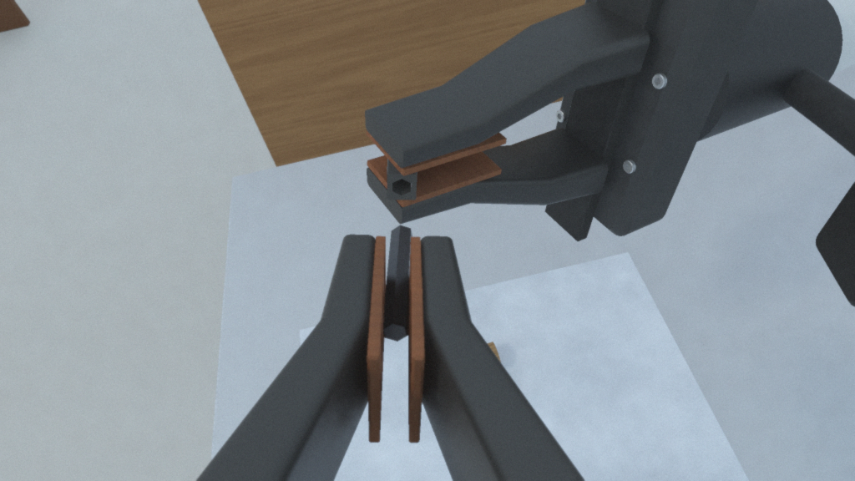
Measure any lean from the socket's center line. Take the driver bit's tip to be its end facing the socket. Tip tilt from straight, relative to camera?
8.0° away from the camera.
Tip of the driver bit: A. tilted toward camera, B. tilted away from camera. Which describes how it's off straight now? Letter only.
B
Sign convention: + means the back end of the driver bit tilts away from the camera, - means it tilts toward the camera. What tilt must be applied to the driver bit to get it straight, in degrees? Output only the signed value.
+8.0
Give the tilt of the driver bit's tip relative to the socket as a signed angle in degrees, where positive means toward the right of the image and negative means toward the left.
+2.0°
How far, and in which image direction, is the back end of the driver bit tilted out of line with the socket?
2.0° to the left
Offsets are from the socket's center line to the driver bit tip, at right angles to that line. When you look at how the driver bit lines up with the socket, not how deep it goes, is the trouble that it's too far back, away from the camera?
No
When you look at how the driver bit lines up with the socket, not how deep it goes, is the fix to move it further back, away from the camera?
Yes
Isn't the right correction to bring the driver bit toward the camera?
No
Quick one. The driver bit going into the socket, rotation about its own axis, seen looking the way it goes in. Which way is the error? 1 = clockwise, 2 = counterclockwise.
2
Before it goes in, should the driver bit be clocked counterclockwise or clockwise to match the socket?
clockwise
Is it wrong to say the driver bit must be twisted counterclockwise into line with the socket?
Yes
